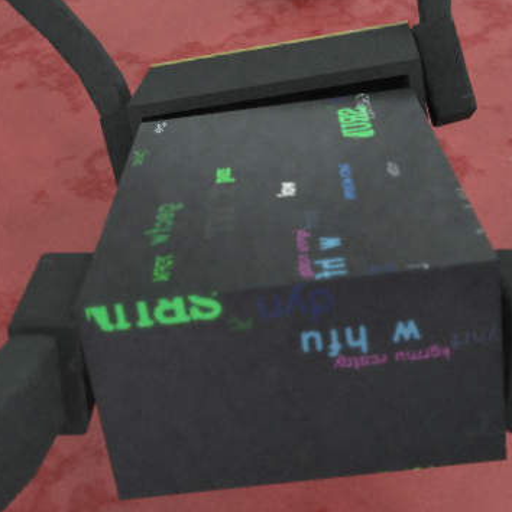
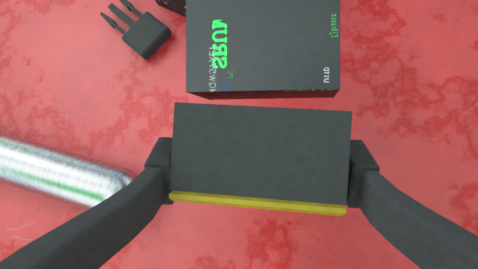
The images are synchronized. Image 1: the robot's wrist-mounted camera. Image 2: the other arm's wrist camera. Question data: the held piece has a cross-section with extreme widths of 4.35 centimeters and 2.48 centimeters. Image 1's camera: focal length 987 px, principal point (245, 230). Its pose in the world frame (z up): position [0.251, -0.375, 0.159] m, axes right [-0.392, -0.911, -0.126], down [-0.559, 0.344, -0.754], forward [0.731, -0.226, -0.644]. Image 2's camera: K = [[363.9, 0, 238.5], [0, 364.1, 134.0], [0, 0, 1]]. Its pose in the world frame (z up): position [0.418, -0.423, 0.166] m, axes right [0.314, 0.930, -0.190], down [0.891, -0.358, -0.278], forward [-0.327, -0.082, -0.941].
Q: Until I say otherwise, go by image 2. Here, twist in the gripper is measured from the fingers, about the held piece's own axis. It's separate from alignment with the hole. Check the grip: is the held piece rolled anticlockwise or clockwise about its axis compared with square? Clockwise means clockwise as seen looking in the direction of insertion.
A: Anticlockwise
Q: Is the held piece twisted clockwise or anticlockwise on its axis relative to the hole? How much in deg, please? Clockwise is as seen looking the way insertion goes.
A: Clockwise, 3°
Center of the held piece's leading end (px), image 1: (284, 177)
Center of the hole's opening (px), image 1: (285, 168)
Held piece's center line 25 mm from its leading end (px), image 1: (288, 240)
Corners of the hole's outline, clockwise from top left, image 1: (141, 117), (408, 73), (426, 218), (174, 254)
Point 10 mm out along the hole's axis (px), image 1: (283, 190)
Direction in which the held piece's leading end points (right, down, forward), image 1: [0.01, -0.41, 0.91]
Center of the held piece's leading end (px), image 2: (265, 95)
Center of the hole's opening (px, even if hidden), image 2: (264, 109)
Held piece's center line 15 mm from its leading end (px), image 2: (265, 47)
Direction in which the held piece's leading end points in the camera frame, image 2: [0.00, 1.00, 0.00]
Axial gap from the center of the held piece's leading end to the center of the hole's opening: 5 mm
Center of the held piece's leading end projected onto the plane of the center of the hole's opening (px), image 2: (264, 109)
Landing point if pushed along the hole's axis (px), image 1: (285, 167)
